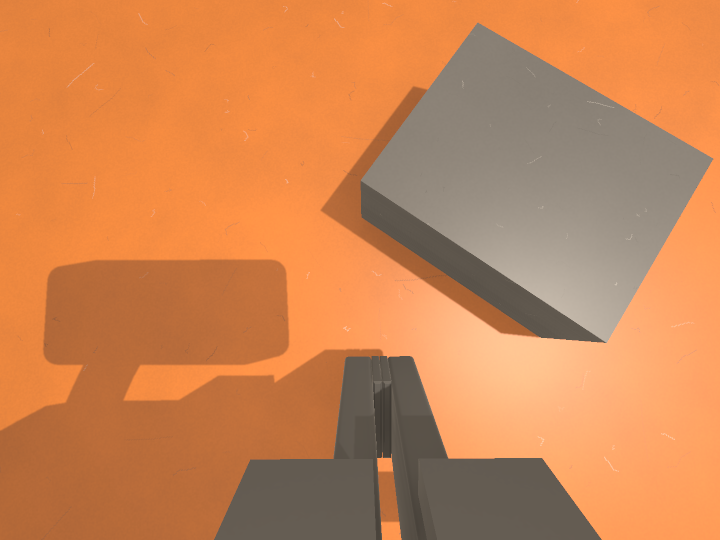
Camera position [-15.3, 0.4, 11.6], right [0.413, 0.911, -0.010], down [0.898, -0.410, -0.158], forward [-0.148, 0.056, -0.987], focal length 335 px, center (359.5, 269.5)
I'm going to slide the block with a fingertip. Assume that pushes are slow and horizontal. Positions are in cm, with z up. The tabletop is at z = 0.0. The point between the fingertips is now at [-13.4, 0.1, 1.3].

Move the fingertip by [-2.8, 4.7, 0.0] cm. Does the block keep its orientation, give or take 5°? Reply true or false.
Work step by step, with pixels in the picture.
The push goes from [379, 389] to [476, 240].
In the picture, it goes mostly up.
The center of mass is at [511, 192].
The push's line passes through the center of mass.
Pushing up, through the center of mass, slides it with almost no turn.
Answer: true
